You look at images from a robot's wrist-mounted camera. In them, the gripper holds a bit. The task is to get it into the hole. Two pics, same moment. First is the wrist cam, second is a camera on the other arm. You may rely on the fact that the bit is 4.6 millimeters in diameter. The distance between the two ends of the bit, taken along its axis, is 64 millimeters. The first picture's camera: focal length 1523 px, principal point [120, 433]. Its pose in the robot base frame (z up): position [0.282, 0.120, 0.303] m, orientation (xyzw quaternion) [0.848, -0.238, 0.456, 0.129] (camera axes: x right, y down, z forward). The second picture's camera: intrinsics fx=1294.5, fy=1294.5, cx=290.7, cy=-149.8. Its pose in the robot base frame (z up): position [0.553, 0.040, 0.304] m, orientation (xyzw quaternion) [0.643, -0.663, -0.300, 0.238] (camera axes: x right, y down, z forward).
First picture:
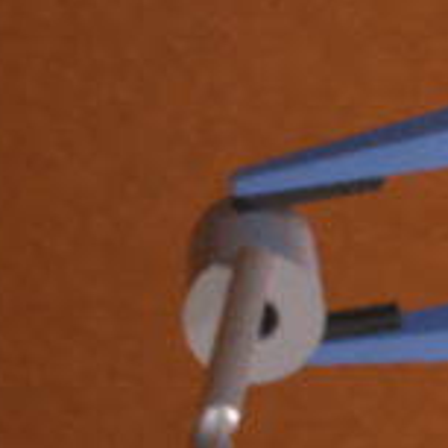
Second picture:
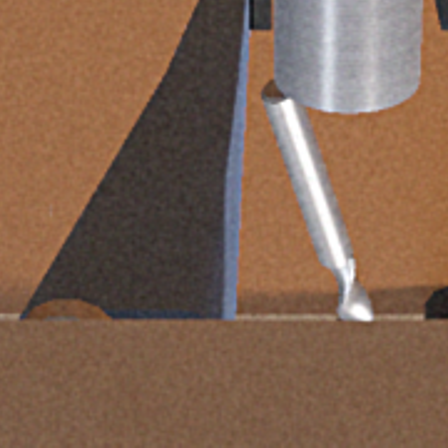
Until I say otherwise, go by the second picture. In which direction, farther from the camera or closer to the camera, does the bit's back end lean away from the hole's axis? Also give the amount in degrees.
13° farther
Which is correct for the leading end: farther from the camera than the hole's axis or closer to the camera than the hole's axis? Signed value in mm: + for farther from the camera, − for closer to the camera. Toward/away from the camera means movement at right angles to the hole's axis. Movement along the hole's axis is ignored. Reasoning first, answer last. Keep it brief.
The second picture: leading end at [278, 87], hole at [346, 76]
The first picture: leading end at [254, 258], hole at [253, 319]
Let g be the gap along the axis, d the offset away from the second picture's camera, and s the offset to the right in the second picture
s ≈ -7.9 mm
In the second picture it looks 1.5 mm out along the axis: 0.88 g - 0.47 d - 0.01 s = 1.5
In the first picture it looks 0.5 mm across the axis (right is positive): -0.99 d + 0.12 s = 0.5
Solving: g = 0.8 mm, d = -1.5 mm
So: -1.5
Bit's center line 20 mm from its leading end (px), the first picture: [228, 367]
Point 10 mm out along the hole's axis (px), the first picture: [256, 352]
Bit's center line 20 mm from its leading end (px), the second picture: [319, 207]
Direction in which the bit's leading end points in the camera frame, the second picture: [-0.25, -0.83, -0.49]
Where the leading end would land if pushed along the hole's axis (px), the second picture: [278, 81]
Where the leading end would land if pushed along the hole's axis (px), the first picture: [254, 255]
